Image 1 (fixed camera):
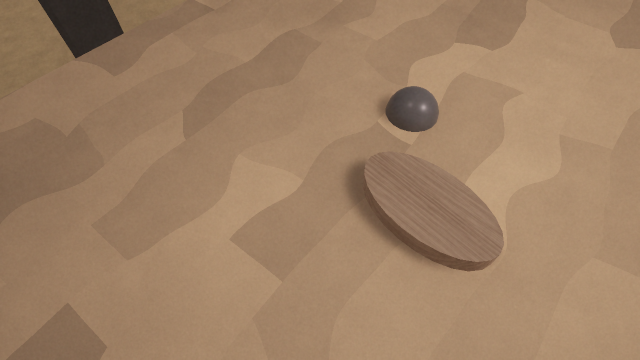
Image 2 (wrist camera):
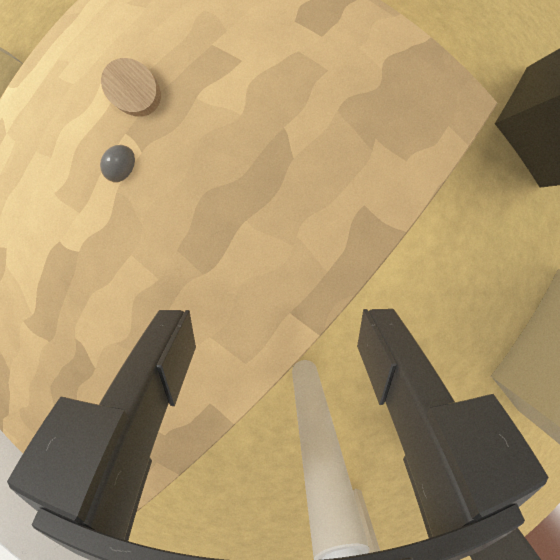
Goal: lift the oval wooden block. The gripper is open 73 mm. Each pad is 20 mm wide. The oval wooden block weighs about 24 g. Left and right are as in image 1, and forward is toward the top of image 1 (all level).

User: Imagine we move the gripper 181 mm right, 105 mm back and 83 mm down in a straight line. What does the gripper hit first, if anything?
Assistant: Nothing
